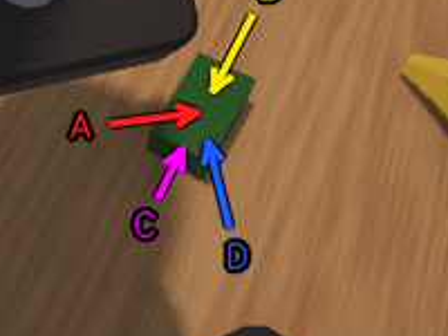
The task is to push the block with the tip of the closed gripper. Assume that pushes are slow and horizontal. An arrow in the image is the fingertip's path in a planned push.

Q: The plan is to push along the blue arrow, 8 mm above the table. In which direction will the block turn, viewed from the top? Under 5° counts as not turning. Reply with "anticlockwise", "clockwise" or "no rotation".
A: clockwise
